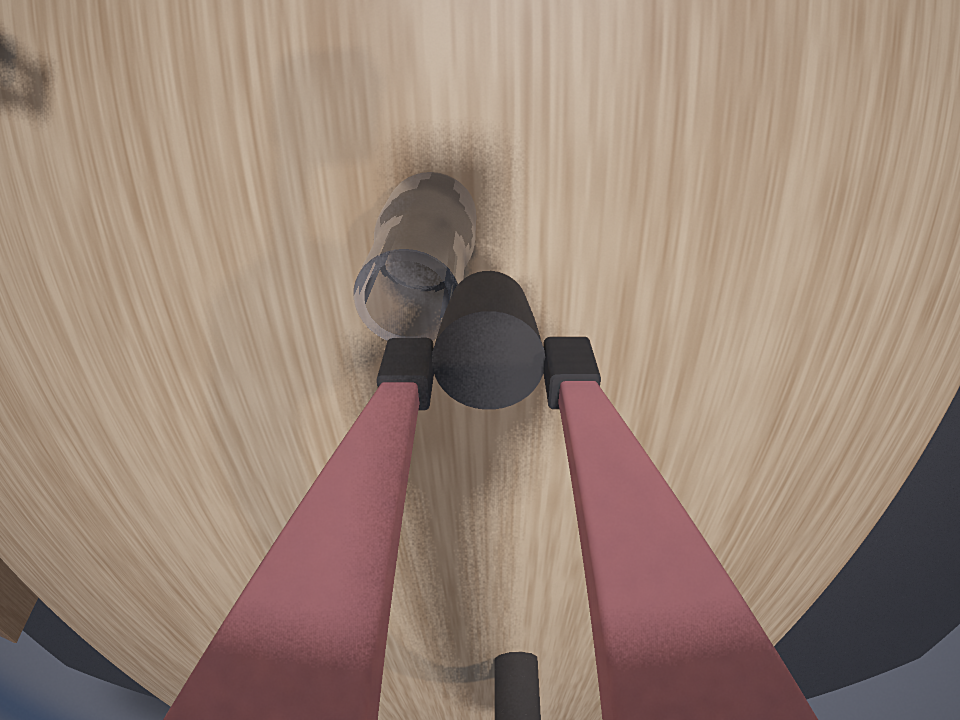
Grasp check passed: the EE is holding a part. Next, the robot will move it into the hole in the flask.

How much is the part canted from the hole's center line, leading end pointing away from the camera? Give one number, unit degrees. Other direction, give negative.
5
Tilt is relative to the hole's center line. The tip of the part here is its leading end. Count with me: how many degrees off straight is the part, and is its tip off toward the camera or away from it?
5 degrees, away from the camera.
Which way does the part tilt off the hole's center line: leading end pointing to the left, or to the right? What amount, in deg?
right, 1°
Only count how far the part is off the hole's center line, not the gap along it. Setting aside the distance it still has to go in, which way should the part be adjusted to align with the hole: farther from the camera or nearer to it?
Farther
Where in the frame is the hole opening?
[406, 300]
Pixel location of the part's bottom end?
[488, 306]
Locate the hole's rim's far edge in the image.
[403, 336]
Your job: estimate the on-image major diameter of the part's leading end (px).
77 px
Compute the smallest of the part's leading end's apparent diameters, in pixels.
70 px
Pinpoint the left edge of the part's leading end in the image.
[450, 301]
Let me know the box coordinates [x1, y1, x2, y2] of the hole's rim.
[364, 261, 449, 336]
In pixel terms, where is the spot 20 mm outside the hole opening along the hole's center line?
[396, 337]
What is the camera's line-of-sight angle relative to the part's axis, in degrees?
24°
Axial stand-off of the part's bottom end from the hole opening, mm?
6 mm
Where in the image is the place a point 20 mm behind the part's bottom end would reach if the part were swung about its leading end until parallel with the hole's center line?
[488, 346]
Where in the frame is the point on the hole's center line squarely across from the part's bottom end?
[403, 309]
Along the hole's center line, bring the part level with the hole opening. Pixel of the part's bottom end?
[488, 297]
